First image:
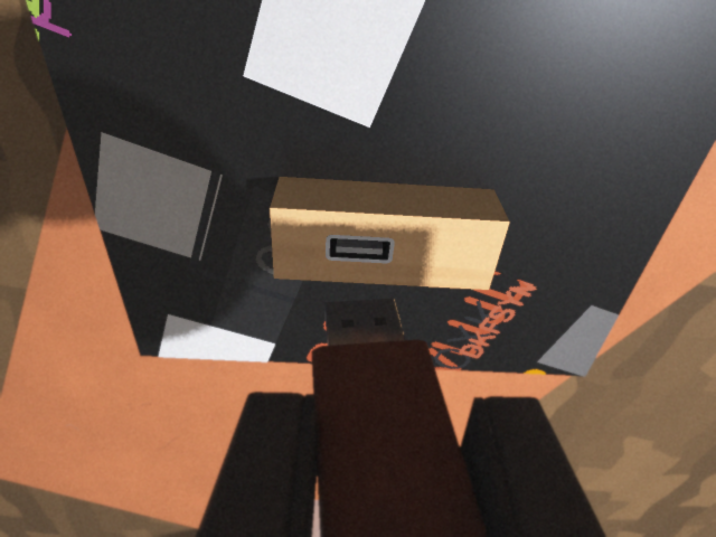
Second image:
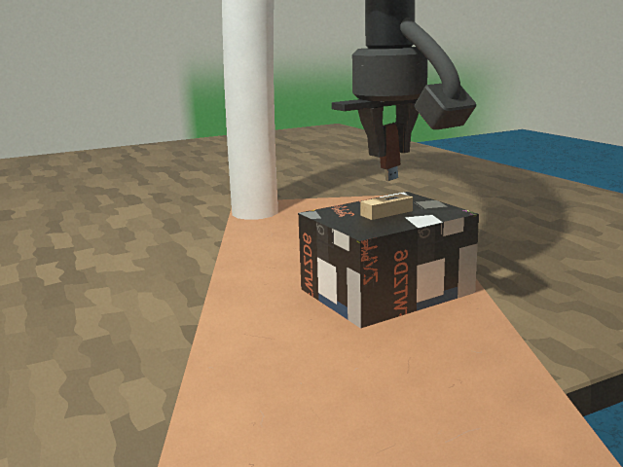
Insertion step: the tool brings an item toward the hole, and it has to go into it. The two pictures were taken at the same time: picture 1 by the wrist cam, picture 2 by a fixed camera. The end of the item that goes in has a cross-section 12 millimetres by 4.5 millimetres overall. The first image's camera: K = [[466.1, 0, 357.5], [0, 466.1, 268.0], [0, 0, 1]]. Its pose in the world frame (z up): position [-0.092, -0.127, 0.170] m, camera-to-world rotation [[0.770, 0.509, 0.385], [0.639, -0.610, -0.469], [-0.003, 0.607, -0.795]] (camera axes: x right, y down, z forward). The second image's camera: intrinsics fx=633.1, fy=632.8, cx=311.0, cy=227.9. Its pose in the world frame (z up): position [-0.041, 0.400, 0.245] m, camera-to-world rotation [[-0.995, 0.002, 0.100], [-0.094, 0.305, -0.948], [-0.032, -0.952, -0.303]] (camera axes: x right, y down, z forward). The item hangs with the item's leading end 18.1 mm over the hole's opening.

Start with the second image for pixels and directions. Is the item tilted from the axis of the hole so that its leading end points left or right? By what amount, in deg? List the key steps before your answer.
Leading end at (392,179)
50 mm back along its center line: (387,125)
If it were straight, that would be at (392,124)
The difference has a component of 5.1 px left
At about 1.13 px/mm, that's 5.1 / 1.13 = 4.5 mm
Its back end leans asin(4.5 / 50) = 5° that way, so its leading end points right
Final answer: Right, 5°
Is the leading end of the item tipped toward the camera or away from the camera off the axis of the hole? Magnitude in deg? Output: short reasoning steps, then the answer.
If it were straight, the item would be seen about 77° from end-on
It's seen about 72° from end-on
Its back end leans 77 - 72 = 5° toward the camera, so its leading end points away from the camera
Final answer: Away, 5°
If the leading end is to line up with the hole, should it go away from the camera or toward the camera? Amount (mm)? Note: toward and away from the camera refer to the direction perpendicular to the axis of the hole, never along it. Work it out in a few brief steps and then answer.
The second image: leading end at (392,179), hole at (391,198)
The first image: leading end at (359,309), hole at (359,249)
Let g be the gap along the axis, d the offset away from the second image's camera, and s the offset to the right in the second image
s ≈ 0.0 mm
In the second image it looks 17.5 mm out along the axis: 0.97 g + 0.26 d = 17.5
In the first image it looks 0.0 mm across the axis (right is positive): -0.66 d - 0.75 s = 0.0
Solving: g = 18.0 mm, d = 0.0 mm
Final answer: 0.0 mm
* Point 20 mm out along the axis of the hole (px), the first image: (359,316)
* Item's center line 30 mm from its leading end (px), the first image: (388,473)
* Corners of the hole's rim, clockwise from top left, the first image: (330,237), (390,241), (388,260), (329,256)
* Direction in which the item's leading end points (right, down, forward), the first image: [-0.11, -0.61, 0.79]
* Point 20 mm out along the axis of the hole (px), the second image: (392,177)
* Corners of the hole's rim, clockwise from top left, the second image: (385,198), (395,196), (398,197), (388,199)
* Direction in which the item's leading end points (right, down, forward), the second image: [0.13, 0.92, 0.36]
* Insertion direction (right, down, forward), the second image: [0.03, 0.95, 0.30]
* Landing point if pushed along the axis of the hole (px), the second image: (391,198)
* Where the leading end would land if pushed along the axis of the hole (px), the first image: (359,249)
